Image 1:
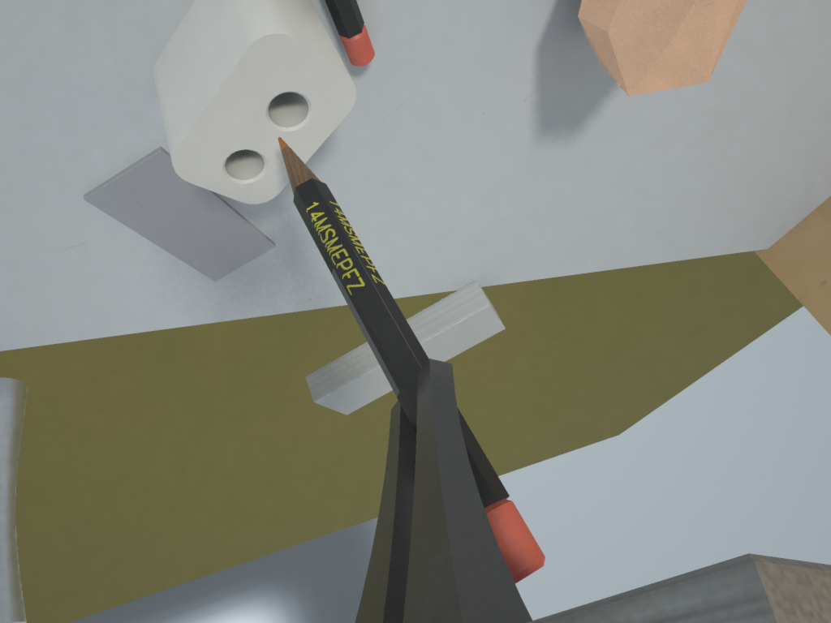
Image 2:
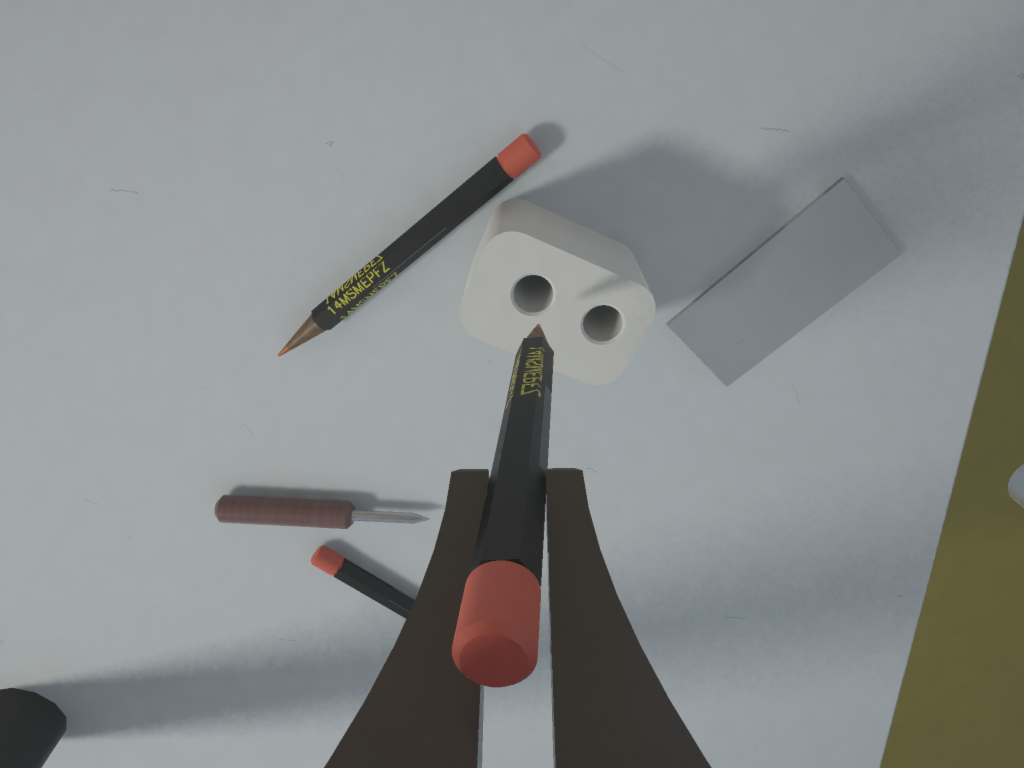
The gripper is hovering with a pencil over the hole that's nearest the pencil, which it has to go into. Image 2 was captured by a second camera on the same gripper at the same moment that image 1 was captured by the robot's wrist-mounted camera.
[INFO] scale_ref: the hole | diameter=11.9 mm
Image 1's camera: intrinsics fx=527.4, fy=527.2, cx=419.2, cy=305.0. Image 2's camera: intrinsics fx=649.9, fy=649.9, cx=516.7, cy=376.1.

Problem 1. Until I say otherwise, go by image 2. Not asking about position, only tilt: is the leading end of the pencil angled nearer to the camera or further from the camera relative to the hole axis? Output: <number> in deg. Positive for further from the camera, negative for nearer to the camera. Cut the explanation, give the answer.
5

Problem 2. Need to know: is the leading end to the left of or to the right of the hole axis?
Right

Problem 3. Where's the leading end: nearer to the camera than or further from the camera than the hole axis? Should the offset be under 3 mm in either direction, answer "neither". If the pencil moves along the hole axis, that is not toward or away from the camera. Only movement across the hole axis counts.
Further

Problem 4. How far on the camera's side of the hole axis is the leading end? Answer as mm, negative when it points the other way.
-5

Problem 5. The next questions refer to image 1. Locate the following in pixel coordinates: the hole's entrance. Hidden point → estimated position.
x=289, y=112

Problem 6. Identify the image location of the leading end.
x=279, y=138

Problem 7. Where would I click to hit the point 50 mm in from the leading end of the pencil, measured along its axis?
x=351, y=267

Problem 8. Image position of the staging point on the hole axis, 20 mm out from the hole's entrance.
x=307, y=157

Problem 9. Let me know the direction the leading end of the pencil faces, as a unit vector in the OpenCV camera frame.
[-0.46, -0.75, 0.47]

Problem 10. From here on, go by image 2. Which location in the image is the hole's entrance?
x=533, y=295

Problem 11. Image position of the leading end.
x=538, y=325

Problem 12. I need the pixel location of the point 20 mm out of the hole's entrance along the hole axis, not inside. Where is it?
x=533, y=320

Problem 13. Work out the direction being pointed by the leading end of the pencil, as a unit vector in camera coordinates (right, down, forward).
[0.07, -0.37, 0.92]

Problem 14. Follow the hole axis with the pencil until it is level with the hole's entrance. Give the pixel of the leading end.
x=538, y=311

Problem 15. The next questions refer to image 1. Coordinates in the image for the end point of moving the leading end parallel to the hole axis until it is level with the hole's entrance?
x=270, y=114

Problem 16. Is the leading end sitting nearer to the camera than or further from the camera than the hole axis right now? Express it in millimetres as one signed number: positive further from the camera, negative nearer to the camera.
-1

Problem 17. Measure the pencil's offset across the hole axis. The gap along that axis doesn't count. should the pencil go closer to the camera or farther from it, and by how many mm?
farther from the camera, 1 mm
